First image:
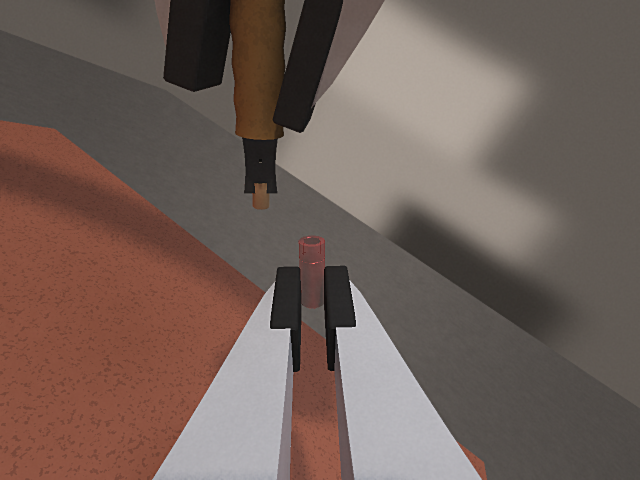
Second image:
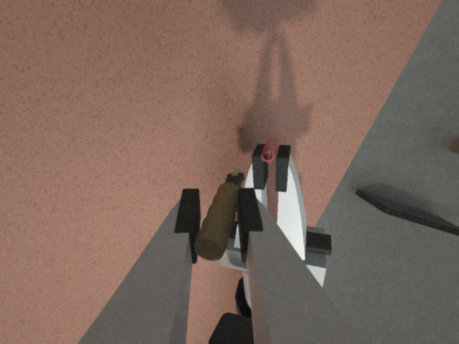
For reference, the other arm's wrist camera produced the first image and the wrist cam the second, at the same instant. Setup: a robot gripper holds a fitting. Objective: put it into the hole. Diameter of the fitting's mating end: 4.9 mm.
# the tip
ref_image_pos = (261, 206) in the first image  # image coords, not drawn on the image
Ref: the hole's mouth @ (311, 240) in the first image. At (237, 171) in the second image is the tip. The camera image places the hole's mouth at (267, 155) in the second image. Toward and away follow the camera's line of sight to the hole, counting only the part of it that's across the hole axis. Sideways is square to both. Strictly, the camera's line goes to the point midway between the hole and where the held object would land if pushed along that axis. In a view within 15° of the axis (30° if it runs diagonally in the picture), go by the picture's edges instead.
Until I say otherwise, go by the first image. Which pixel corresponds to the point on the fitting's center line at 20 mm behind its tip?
(259, 137)

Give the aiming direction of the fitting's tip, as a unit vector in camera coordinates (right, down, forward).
[-0.08, 0.86, 0.50]

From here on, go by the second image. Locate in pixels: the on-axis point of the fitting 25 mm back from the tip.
(227, 198)

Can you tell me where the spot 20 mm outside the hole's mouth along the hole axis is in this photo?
(261, 169)

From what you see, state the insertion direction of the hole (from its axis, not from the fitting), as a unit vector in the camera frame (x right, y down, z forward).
[0.30, -0.43, 0.85]

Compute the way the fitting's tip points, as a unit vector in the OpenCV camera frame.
[0.22, -0.52, 0.83]

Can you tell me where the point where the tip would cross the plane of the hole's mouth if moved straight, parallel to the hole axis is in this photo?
(243, 162)

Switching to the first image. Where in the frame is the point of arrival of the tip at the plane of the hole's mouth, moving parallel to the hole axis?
(264, 248)

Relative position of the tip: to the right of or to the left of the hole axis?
Left

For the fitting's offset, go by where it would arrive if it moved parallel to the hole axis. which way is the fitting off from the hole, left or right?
left

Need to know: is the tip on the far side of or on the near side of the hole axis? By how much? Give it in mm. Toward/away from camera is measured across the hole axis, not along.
4.0 mm to the near side

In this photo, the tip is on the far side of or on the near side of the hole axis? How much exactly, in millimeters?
4.0 mm to the near side

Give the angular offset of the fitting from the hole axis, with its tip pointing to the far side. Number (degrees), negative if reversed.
6

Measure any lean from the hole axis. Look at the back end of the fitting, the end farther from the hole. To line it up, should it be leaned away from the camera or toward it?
Away
